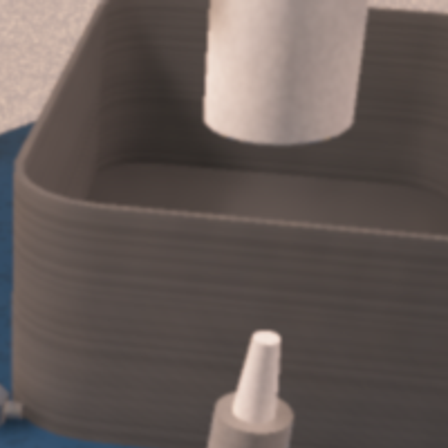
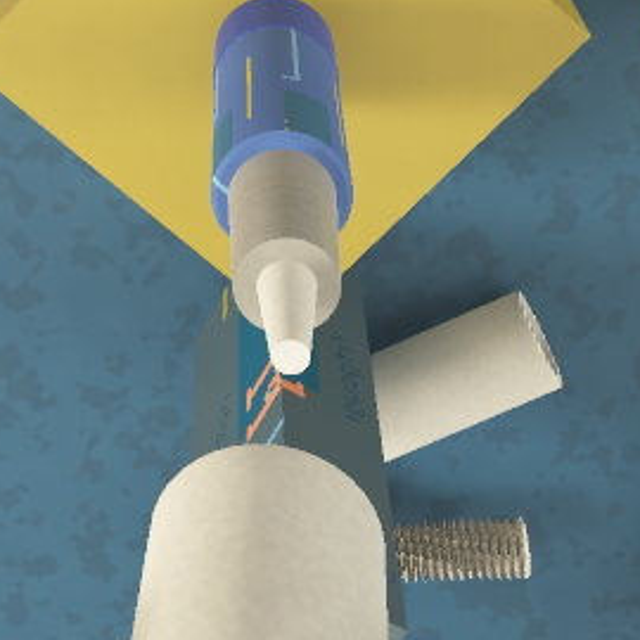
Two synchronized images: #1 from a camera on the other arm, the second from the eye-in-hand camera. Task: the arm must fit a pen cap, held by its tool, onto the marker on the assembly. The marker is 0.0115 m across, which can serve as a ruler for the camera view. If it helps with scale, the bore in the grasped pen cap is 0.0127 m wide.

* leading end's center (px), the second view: (266, 542)
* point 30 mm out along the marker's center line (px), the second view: (304, 621)
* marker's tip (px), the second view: (290, 357)
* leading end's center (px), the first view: (277, 120)

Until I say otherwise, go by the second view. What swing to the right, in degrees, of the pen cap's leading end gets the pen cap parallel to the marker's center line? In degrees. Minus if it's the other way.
-4
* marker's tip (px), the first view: (266, 337)

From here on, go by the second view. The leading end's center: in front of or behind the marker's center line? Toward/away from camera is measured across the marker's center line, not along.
in front

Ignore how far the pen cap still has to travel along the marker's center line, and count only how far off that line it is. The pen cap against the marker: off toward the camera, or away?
toward the camera
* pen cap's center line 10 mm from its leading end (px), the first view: (286, 26)
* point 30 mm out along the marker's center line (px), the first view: (309, 94)
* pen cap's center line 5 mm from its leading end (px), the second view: (263, 595)
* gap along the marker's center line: 26.0 mm
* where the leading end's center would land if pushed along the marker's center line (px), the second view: (261, 326)

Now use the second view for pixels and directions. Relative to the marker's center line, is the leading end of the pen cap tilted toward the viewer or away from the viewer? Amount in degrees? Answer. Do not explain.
0°
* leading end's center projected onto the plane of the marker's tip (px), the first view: (245, 325)
